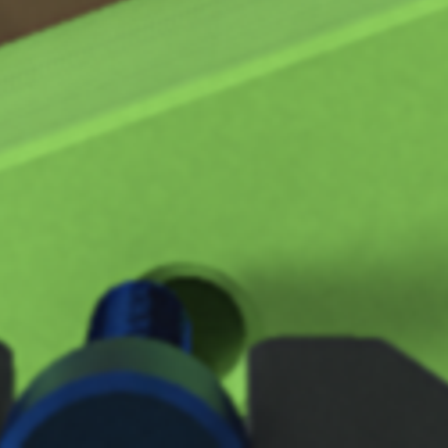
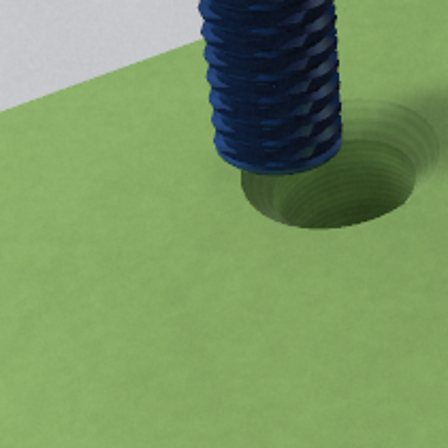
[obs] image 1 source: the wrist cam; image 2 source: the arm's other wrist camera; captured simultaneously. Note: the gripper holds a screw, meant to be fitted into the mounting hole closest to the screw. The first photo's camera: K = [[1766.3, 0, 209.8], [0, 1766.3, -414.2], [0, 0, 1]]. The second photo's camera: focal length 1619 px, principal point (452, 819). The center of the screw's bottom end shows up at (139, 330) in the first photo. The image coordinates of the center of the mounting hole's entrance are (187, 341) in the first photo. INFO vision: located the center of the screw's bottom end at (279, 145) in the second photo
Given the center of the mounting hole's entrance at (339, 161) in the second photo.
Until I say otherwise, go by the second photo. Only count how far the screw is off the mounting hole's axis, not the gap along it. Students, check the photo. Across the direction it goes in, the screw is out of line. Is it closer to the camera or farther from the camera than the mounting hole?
Farther
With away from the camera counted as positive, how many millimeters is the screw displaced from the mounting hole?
1.2 mm
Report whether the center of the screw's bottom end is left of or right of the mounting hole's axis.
Left
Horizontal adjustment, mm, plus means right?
2.5 mm
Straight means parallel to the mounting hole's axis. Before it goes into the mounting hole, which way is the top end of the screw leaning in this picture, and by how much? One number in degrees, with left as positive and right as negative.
-8.9°
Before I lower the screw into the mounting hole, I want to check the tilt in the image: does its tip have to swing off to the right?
Yes
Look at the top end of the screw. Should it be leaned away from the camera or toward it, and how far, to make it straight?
Toward the camera, 6.9 degrees
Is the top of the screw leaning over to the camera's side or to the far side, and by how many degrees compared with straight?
To the far side, 6.9 degrees.
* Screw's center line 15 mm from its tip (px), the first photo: (131, 410)
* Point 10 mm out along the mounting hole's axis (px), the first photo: (161, 420)
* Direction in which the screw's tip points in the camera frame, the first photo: [-0.01, 0.16, 0.99]
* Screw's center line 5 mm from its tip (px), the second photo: (269, 33)
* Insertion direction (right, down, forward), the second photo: [0.13, 0.52, 0.84]
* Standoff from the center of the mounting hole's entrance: 0.7 mm
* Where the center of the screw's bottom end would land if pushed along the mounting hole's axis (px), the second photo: (282, 158)
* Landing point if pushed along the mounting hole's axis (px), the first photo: (141, 326)
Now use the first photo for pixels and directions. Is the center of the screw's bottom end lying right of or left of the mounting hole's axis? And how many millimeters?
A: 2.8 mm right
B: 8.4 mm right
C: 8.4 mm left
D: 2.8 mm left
D
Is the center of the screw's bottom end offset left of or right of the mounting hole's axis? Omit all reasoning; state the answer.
Left
